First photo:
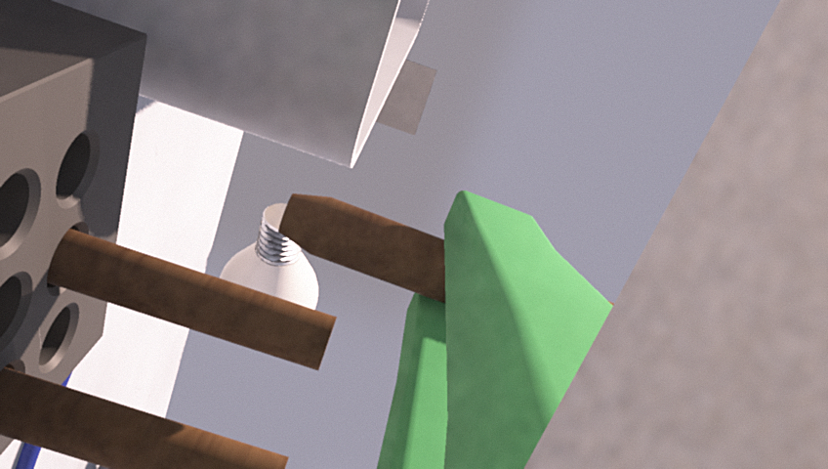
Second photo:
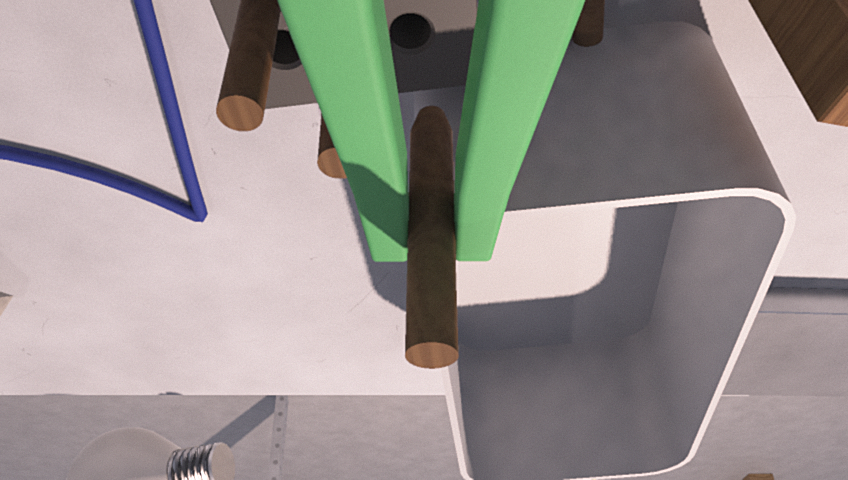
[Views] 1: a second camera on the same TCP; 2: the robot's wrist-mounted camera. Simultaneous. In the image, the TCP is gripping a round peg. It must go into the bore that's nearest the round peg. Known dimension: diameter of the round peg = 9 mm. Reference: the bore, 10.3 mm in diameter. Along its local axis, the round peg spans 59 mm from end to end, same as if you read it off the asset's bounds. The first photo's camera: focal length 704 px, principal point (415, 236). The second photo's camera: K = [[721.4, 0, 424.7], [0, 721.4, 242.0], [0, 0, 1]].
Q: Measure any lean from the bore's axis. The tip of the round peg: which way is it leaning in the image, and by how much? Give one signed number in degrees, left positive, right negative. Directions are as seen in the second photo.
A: -2.3°
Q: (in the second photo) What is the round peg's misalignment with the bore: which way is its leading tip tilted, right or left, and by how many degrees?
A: Right, 2.3 degrees
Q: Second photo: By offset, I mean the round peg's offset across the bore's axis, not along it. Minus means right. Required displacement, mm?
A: 4 mm
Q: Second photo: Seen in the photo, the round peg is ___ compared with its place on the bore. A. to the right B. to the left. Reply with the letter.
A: A
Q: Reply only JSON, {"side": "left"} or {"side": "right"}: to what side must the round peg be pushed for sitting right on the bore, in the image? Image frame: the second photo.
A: {"side": "left"}
